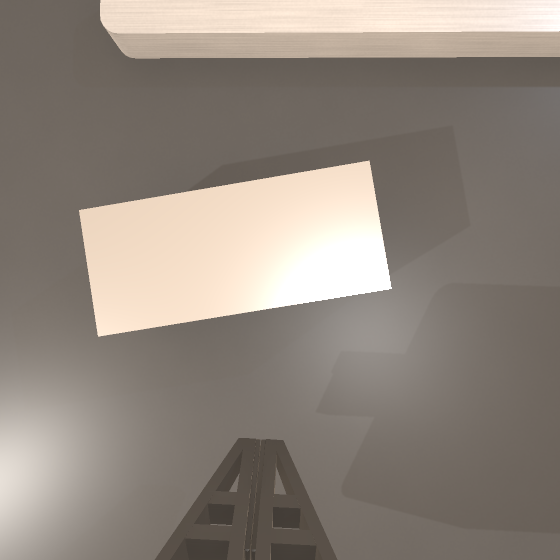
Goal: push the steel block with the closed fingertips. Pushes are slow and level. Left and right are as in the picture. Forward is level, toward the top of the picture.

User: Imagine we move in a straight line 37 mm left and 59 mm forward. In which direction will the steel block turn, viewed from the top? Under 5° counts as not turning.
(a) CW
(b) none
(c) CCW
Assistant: a
